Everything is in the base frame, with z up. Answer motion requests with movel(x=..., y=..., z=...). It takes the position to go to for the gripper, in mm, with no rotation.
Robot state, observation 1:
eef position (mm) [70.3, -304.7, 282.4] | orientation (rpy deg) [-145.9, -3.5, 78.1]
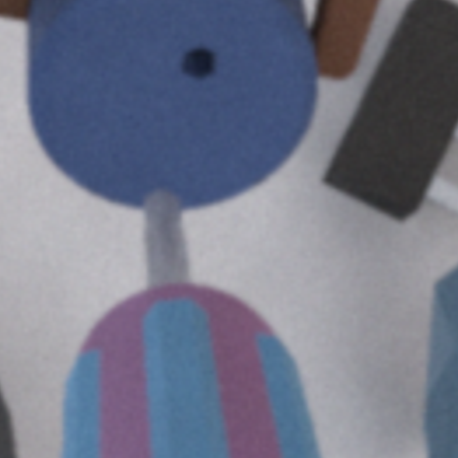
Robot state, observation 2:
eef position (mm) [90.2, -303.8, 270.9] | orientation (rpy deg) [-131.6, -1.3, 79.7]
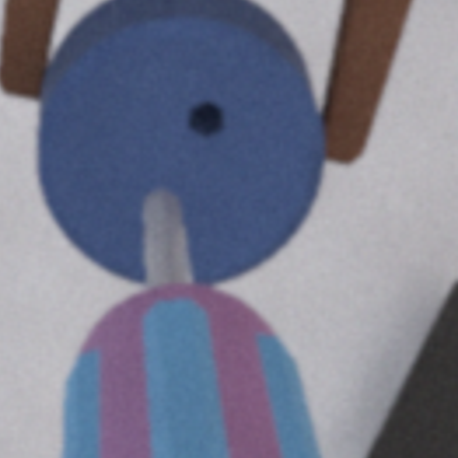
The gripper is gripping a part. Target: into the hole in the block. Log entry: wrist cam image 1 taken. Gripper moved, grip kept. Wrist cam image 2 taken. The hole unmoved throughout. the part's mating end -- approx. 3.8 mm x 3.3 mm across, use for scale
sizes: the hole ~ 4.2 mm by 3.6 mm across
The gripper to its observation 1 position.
movel(x=70.3, y=-304.7, z=282.4)
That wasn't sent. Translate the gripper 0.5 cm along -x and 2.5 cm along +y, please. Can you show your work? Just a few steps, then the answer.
Now at [90.2, -303.8, 270.9]
Move by [-5.0, 25.0, 0.0]
x: 90.2 - 5.0 = 85.2
y: -303.8 + 25.0 = -278.8
z: 270.9 + 0.0 = 270.9
Answer: movel(x=85.2, y=-278.8, z=270.9)
